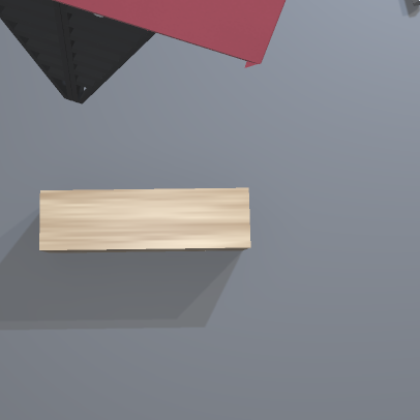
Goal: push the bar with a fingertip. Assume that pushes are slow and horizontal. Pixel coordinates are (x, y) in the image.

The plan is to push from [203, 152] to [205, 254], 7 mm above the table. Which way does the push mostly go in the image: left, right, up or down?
down

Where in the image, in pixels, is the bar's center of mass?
[145, 221]

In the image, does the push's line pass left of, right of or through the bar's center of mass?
Right of it

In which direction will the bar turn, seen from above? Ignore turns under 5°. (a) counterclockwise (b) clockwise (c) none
b
